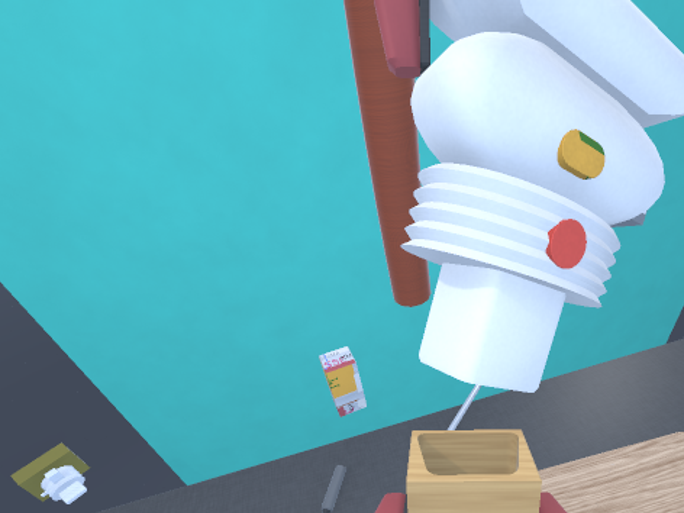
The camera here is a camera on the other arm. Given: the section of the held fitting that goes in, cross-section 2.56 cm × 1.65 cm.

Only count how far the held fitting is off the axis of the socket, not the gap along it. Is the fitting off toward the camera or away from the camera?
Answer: toward the camera
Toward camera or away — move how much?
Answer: 2 mm away from the camera.
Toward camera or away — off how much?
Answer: 2 mm toward the camera.
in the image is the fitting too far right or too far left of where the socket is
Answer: too far right
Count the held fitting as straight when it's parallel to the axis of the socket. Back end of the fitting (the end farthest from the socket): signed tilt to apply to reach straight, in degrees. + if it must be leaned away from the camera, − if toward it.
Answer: -15°
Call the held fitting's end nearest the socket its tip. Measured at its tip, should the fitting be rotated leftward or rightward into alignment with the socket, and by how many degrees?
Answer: Rightward, 14°
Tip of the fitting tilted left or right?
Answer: Left
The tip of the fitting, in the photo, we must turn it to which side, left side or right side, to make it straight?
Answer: right
